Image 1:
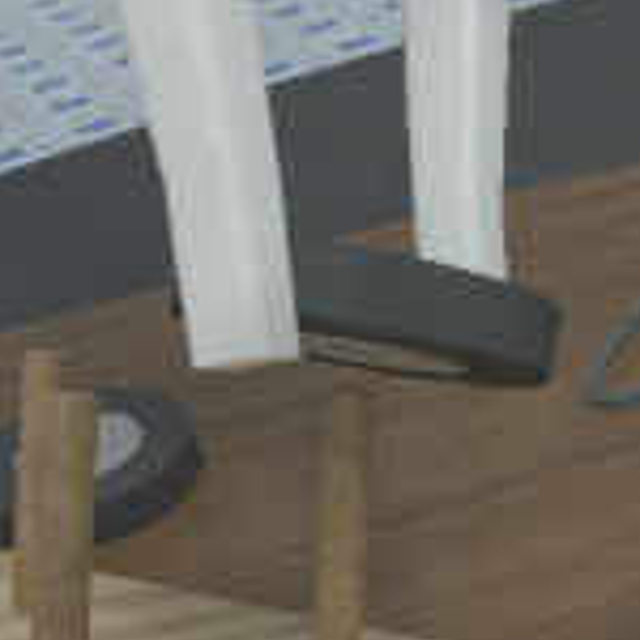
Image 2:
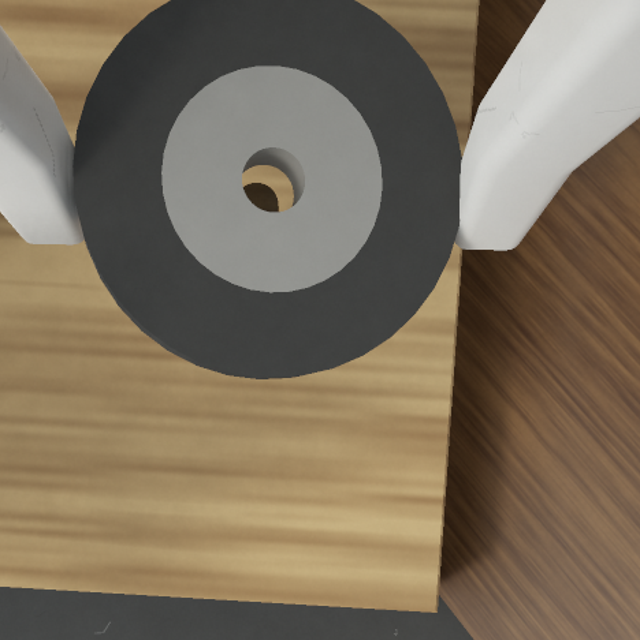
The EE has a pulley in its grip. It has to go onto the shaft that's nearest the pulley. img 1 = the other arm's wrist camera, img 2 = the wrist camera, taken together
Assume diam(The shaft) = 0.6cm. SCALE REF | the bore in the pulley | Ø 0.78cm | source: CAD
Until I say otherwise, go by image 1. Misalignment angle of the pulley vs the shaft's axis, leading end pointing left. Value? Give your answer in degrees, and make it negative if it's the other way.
5
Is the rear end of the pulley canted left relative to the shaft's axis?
No
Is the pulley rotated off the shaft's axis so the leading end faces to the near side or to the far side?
Near side
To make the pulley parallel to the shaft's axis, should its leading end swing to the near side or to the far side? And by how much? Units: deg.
Far side, 8 deg
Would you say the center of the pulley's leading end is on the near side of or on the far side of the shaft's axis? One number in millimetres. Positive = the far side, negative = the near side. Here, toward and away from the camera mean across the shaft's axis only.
1
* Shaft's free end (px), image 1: (352, 391)
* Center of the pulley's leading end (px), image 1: (359, 352)
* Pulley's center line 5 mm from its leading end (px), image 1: (366, 312)
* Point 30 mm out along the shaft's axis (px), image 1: (375, 148)
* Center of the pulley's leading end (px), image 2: (264, 195)
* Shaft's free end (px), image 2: (256, 204)
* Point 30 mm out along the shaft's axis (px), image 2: (243, 145)
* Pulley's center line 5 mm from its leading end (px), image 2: (269, 187)
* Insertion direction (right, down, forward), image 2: [0.02, -0.06, 1.00]
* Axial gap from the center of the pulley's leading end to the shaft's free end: 5 mm
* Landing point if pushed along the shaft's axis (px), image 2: (265, 203)
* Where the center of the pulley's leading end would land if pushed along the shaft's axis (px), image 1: (355, 391)
